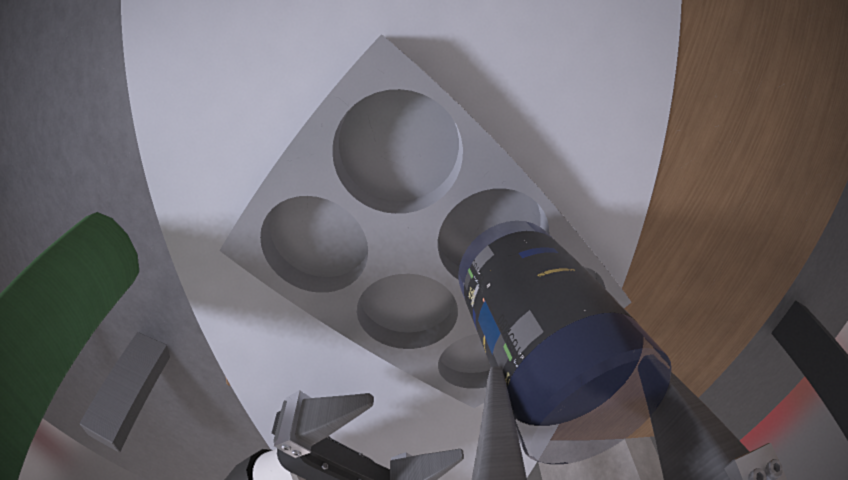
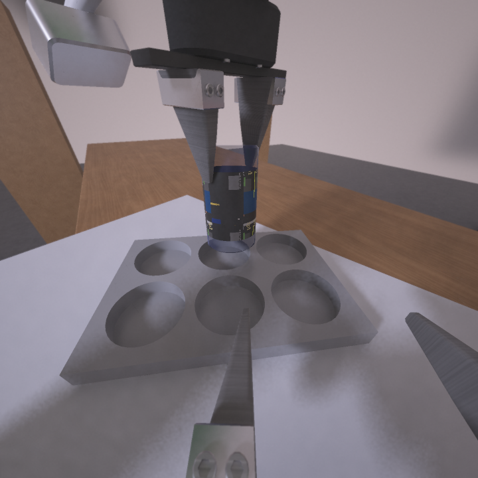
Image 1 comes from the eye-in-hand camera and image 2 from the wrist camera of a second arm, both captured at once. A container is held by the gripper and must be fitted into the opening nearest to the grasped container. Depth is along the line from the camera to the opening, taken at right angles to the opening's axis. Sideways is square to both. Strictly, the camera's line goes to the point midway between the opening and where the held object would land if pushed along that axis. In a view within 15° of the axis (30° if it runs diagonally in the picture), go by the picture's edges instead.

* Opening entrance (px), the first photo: (494,242)
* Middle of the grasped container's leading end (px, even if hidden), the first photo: (508,268)
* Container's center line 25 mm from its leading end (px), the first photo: (526,295)
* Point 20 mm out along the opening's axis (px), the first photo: (503,263)
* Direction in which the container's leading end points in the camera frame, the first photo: [-0.12, -0.41, 0.91]
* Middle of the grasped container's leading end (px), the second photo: (231,241)
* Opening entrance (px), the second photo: (224,251)
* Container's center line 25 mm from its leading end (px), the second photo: (231,220)
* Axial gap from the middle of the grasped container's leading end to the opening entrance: 14.3 mm
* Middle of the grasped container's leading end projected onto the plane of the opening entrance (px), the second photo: (231,251)
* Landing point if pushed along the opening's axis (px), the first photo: (502,252)
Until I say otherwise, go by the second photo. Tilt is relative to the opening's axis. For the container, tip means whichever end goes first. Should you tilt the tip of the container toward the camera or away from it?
away
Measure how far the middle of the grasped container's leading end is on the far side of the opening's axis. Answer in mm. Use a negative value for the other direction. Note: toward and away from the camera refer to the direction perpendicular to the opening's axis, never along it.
-0.9
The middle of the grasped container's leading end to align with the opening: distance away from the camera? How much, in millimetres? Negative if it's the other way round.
0.9
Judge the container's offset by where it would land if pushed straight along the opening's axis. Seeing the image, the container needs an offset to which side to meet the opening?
The left
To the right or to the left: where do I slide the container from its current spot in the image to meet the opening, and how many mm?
To the left, 8.1 mm
